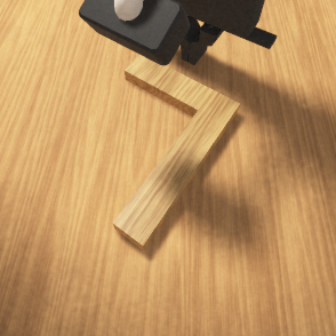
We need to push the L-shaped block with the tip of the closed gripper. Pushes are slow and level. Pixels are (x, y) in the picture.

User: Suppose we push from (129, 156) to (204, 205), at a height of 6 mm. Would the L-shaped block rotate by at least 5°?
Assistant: Yes.
